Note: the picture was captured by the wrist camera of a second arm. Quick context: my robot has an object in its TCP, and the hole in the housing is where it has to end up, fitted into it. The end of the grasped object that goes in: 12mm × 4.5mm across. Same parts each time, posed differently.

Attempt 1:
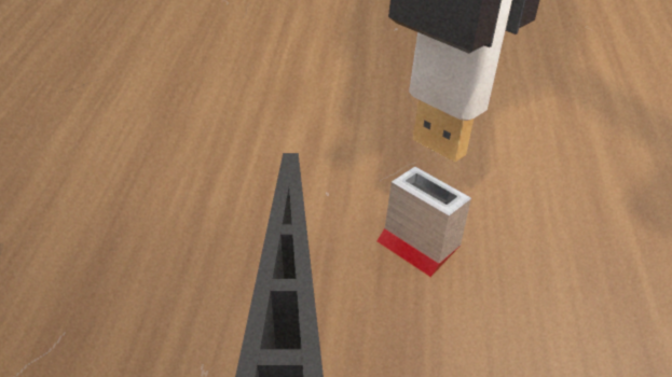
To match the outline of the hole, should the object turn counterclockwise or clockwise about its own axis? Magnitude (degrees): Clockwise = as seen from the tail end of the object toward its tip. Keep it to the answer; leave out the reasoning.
0°
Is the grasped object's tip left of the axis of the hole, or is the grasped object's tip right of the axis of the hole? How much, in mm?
0.0 mm
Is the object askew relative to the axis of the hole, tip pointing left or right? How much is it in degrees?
0°
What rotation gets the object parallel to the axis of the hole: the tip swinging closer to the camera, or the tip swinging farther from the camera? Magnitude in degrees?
0°
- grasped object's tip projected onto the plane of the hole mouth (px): x=431, y=188

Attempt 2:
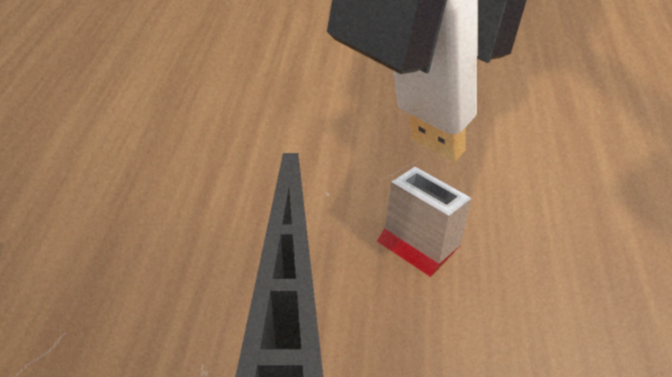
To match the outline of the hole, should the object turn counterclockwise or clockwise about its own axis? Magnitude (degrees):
clockwise, 1°
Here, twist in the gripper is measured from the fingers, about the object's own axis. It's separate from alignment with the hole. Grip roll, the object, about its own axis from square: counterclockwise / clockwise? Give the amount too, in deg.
counterclockwise, 9°
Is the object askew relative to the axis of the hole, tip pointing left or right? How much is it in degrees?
right, 9°
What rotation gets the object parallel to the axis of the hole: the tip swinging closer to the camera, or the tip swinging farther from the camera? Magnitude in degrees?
closer, 19°
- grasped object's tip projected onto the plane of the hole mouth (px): x=431, y=182

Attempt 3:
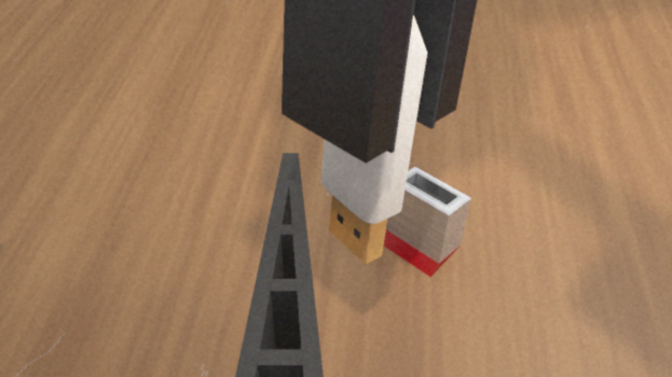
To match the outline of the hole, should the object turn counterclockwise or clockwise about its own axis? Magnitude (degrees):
counterclockwise, 9°
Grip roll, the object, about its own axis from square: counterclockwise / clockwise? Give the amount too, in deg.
clockwise, 9°
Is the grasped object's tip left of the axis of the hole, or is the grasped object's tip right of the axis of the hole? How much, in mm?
left, 14.6 mm
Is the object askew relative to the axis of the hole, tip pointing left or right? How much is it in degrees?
0°
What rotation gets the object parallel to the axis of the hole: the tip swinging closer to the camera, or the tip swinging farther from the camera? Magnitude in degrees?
0°
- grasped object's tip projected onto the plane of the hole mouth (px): x=354, y=249

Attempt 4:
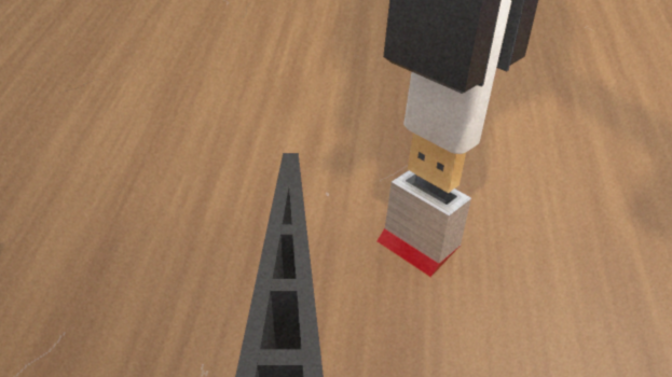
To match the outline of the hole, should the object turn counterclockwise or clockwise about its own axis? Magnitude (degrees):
0°
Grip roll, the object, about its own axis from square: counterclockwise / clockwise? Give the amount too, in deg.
clockwise, 1°
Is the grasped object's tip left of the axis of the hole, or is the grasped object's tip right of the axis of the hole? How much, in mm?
left, 0.1 mm
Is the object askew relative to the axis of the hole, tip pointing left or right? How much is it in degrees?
0°
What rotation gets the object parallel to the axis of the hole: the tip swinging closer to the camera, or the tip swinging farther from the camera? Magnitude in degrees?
0°
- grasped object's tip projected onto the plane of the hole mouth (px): x=430, y=188

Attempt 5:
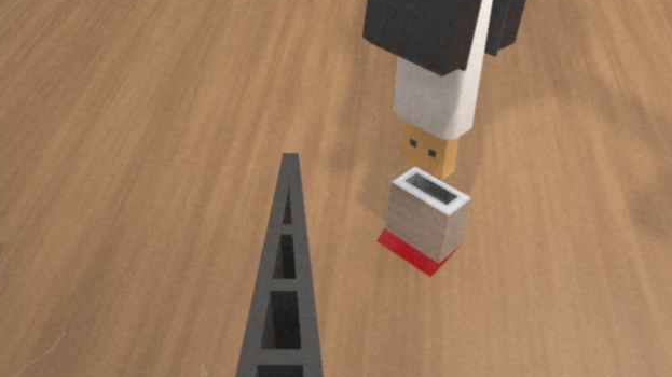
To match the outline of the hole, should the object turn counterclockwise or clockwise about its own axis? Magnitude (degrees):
counterclockwise, 2°
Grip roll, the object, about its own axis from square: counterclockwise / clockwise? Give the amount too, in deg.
clockwise, 2°
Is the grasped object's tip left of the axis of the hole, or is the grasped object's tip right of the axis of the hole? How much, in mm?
left, 2.0 mm
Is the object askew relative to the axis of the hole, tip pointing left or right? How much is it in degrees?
right, 3°
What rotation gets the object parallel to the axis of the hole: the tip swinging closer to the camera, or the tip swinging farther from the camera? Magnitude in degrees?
closer, 2°
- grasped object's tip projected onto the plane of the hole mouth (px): x=421, y=194

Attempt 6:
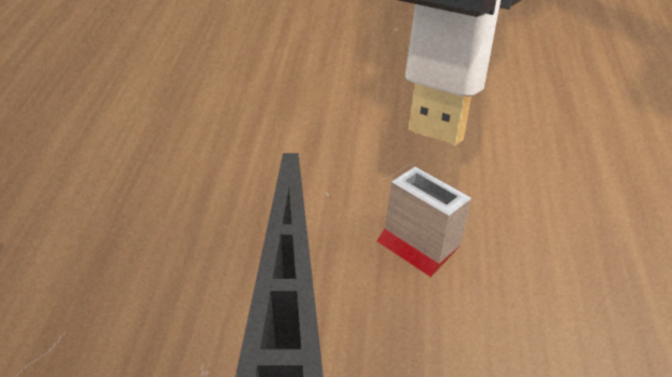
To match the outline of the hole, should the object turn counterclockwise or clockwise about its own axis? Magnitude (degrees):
clockwise, 9°
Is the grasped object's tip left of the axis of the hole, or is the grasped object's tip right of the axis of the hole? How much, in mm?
left, 1.2 mm
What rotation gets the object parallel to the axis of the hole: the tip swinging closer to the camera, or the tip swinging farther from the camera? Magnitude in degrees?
farther, 11°
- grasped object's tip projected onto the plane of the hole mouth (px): x=426, y=185

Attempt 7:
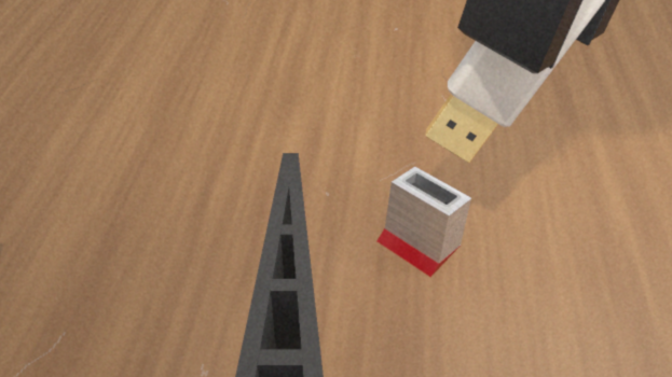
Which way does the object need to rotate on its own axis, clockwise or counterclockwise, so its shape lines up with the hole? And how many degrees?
clockwise, 31°
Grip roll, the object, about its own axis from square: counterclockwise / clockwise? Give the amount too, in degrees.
counterclockwise, 28°
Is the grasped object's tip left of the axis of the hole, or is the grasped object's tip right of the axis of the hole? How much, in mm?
right, 1.8 mm
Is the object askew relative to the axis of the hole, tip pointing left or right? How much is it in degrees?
left, 23°
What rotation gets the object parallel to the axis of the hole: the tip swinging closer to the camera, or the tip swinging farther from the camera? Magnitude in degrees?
farther, 13°
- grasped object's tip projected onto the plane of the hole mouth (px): x=440, y=181

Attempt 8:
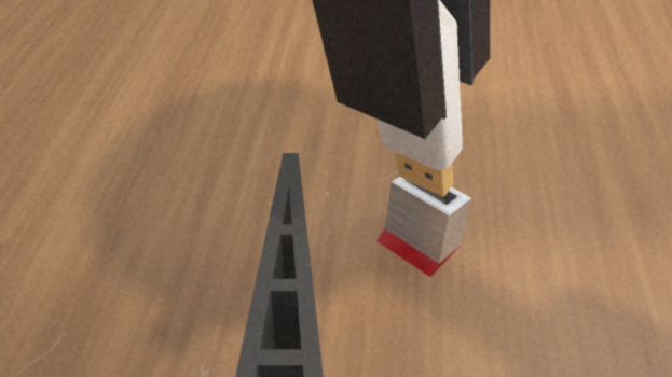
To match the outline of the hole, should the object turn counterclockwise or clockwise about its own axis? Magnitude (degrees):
clockwise, 5°
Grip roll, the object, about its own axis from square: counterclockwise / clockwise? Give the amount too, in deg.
0°
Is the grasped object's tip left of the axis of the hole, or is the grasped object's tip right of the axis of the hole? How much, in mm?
left, 1.6 mm
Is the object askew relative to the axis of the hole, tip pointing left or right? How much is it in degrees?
right, 10°
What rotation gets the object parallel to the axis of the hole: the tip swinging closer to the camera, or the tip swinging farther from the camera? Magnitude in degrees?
closer, 18°
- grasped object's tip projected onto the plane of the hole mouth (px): x=422, y=198
